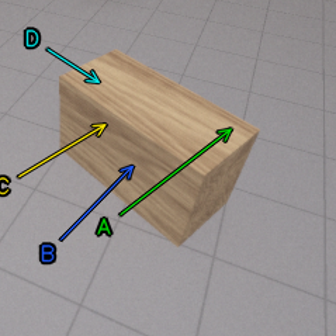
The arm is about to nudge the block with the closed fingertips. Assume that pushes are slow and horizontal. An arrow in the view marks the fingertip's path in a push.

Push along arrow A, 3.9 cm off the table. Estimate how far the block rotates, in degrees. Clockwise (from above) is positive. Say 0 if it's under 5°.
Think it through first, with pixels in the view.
The push goes from [120, 214] to [230, 129].
In the view, it goes mostly right.
The center of mass is at [144, 140]. Projected to the push's height, it's at [148, 118].
The push's line passes below the center of mass.
Pushing right, below the center of mass, turns it counterclockwise.
Answer: -56
